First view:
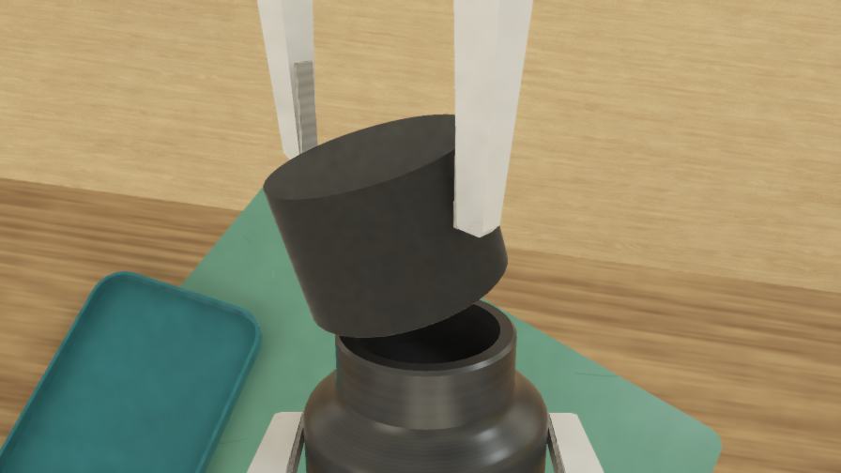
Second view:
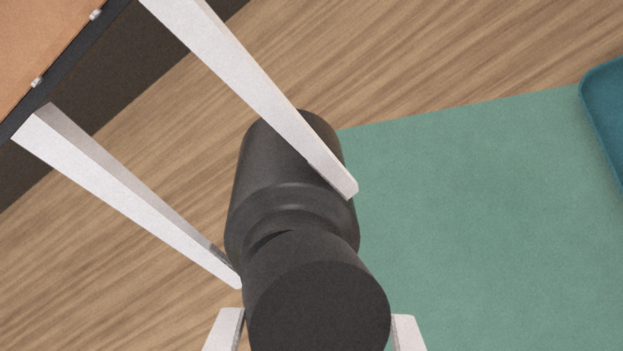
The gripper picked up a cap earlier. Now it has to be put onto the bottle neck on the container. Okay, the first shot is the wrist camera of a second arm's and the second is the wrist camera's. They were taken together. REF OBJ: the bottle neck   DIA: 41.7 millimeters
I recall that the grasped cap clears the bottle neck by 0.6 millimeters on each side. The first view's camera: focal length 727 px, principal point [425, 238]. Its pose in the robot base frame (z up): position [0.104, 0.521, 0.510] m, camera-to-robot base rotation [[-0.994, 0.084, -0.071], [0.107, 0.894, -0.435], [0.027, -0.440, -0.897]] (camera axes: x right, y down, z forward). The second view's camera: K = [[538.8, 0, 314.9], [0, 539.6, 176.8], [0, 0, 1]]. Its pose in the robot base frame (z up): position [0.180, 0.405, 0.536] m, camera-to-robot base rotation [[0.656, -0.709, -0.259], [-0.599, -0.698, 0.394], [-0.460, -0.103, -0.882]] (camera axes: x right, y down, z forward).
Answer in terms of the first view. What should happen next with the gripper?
Tilt the cap's back end 16° right and 3° away from the camera, pivoting on its leading end. Move the cap 3.9 mm right and 1.7 mm towards the camera. Then guide it straight on.
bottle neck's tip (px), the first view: [425, 326]
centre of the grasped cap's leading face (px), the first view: [408, 280]
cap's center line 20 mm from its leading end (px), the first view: [383, 201]
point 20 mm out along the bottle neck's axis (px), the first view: [426, 245]
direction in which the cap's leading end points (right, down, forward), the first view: [0.27, 0.88, 0.38]
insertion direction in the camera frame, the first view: [0.00, 0.94, 0.34]
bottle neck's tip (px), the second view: [292, 273]
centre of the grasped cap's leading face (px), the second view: [304, 287]
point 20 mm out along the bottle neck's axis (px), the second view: [293, 307]
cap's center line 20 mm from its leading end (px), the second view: [314, 312]
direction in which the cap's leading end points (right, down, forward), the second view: [-0.20, -0.23, 0.95]
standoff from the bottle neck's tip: 10.7 mm
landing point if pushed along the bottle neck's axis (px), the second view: [303, 269]
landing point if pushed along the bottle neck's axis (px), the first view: [409, 323]

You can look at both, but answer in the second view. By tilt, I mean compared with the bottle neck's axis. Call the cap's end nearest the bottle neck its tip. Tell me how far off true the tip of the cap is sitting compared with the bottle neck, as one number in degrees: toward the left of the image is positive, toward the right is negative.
9°

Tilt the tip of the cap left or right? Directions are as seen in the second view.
Right

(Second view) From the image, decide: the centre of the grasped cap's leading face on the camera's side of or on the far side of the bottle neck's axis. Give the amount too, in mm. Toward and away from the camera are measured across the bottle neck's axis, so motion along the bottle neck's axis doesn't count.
1.4 mm to the camera's side

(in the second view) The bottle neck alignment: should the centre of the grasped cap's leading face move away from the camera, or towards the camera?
away
